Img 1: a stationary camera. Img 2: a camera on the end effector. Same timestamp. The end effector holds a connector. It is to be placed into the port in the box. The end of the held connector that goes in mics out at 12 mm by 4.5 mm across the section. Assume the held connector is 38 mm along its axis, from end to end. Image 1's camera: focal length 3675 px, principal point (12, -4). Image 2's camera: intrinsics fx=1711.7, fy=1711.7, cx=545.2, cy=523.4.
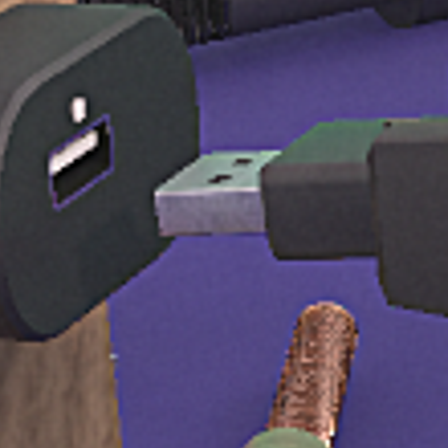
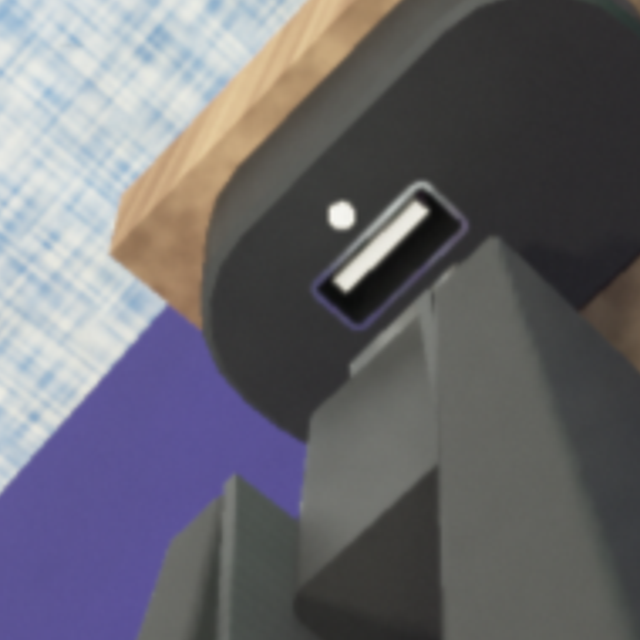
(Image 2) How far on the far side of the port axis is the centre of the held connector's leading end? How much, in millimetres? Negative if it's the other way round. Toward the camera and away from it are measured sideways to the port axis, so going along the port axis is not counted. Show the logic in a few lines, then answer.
Image 2: leading end at (424, 331), port at (389, 257)
Image 1: leading end at (182, 194), port at (81, 161)
Let g be the gap along the axis, d the offset away from image 2's camera, and s the offset to the right in image 2
s ≈ 1.7 mm
In image 2 it looks 6.0 mm out along the axis: 0.38 g + 0.93 d - 0.01 s = 6.0
In image 1 it looks 9.8 mm out along the axis: 0.89 g - 0.13 d + 0.43 s = 9.8
Solving: g = 10.5 mm, d = 2.2 mm
=> 2.2
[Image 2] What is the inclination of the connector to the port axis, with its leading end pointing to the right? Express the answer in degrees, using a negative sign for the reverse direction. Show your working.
Leading end at (424, 331)
30 mm back along its center line: (429, 505)
If it were straight, that would be at (460, 531)
The difference has a component of 25.9 px to the left
At about 16.07 px/mm, that's 25.9 / 16.07 = 1.6 mm
Its tail end leans asin(1.6 / 30) = 3° that way, so its leading end points to the right
=> 3
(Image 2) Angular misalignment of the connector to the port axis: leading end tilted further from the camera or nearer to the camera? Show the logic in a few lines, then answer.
If it were straight, the connector would be seen about 25° from end-on
It's seen about 21° from end-on
Its tail end leans 25 - 21 = 4° nearer to the camera, so its leading end points further from the camera
=> Further
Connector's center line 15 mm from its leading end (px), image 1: (324, 189)
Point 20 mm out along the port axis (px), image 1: (270, 171)
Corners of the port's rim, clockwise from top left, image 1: (49, 157), (107, 117), (112, 166), (55, 207)
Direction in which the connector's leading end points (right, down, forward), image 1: [-0.87, 0.06, 0.49]
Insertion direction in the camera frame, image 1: [-0.88, -0.03, 0.47]
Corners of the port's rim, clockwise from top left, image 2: (313, 289), (421, 184), (465, 225), (358, 327)
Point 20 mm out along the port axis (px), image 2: (405, 363)
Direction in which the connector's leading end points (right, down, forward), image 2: [-0.07, -0.46, 0.88]
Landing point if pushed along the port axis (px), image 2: (414, 279)
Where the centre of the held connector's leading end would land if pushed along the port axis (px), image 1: (84, 189)
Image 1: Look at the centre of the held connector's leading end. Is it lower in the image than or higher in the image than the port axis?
Lower
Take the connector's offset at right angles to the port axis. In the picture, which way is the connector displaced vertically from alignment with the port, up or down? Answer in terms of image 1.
Down
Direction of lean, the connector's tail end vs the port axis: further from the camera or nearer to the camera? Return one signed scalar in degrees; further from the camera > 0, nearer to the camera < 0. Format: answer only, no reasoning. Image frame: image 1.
-2
